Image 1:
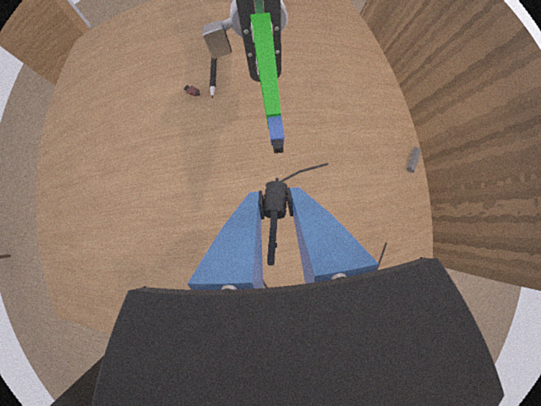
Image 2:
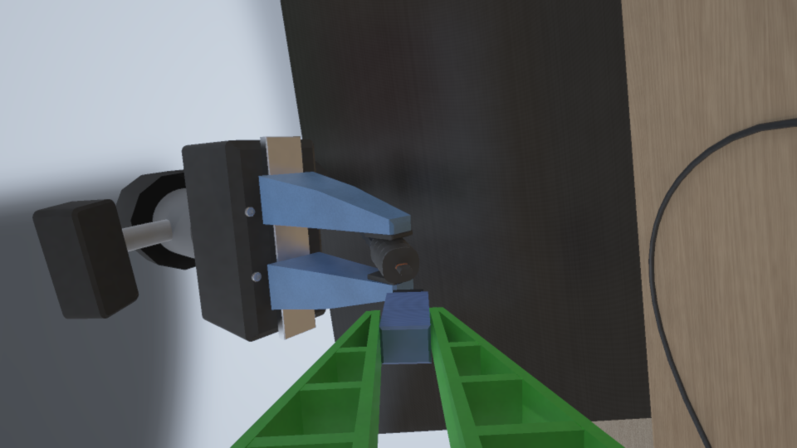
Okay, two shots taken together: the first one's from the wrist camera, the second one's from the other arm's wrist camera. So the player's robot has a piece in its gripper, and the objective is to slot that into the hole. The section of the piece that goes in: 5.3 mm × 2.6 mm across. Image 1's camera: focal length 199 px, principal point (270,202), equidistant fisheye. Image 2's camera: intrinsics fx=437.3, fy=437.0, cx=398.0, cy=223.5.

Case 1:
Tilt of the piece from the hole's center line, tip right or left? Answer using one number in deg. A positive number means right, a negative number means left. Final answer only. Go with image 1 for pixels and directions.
8
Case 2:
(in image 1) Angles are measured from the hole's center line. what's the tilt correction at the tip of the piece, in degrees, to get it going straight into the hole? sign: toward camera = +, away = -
+21°
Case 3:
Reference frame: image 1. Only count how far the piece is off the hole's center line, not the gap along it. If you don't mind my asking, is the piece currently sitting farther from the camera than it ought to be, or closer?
closer
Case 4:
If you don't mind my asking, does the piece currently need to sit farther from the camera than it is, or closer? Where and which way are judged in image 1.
farther
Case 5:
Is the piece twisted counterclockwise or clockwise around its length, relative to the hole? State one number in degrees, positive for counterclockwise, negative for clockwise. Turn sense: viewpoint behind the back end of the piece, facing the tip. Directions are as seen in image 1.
0
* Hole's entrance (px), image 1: (278,151)
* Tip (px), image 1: (277,179)
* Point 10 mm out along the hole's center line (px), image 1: (280,163)
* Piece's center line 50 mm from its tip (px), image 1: (271,249)
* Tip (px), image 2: (406,271)
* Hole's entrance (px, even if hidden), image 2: (408,299)
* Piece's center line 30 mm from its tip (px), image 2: (384,245)
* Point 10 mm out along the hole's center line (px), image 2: (409,290)
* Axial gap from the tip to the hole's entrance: 22.0 mm
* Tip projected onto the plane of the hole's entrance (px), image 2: (404,289)
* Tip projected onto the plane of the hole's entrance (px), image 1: (273,150)
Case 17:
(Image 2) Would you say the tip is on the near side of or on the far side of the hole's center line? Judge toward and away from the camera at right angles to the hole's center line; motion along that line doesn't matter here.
Near side
